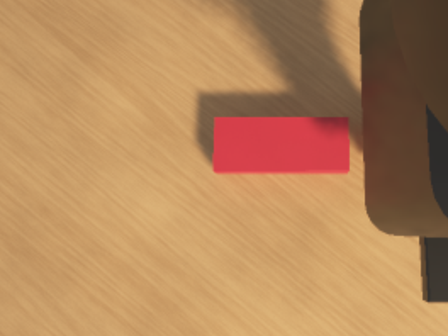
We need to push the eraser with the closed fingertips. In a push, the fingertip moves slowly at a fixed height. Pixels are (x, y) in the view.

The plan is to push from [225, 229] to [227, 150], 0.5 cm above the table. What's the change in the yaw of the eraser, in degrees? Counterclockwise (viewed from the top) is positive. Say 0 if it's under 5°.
-25
